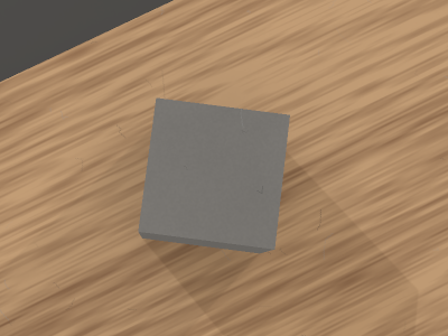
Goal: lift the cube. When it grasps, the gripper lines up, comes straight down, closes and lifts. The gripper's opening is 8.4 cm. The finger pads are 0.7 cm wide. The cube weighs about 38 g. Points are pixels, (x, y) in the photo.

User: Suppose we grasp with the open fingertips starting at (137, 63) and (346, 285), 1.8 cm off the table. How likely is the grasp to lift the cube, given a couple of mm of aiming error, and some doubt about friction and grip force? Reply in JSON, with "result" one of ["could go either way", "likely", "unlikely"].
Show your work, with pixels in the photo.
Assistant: Way in: clear.
The fingers overlap it by 1.7 cm from their tips.
They meet a corner or a slope.
That's too steep for friction to hold.
Answer: {"result": "unlikely"}
